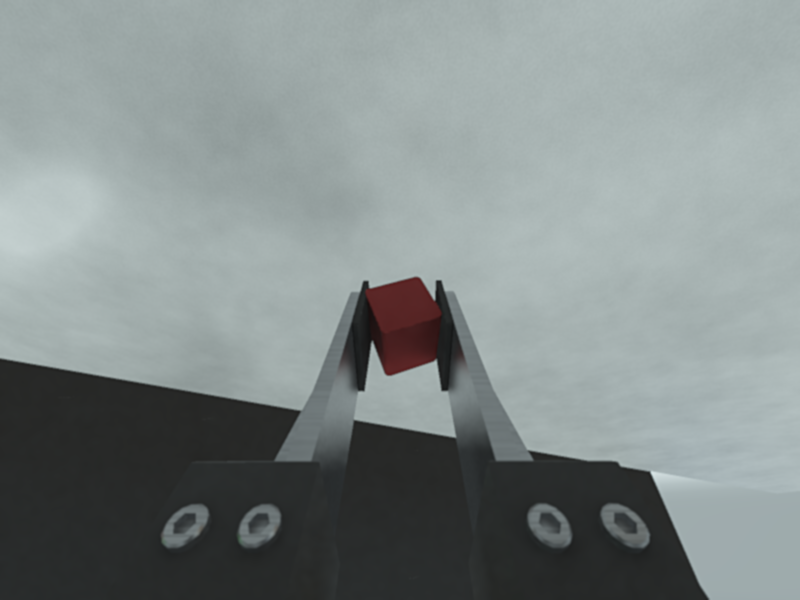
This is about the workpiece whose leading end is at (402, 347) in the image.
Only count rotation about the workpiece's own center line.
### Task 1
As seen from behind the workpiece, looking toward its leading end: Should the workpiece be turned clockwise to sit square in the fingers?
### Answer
Yes
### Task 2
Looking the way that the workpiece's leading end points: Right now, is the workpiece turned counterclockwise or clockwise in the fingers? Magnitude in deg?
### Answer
Counterclockwise, 20 degrees
